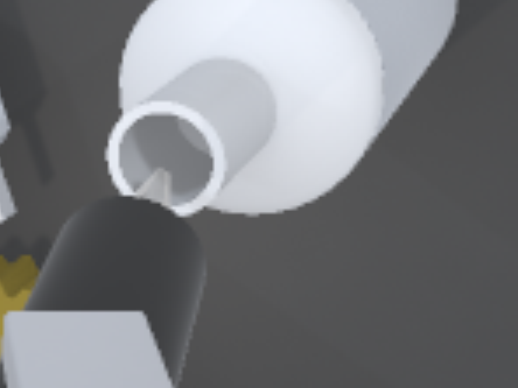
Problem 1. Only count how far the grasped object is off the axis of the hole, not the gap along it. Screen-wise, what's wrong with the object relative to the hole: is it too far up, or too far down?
It's too far down on the screen.
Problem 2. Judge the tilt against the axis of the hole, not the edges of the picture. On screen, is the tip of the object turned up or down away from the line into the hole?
up
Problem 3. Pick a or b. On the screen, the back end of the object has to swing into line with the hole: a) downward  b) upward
b
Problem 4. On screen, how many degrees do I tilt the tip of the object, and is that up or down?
5.0°, down
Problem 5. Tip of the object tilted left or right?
Left
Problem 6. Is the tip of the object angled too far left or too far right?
Too far left
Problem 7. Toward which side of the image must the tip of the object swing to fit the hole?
Right
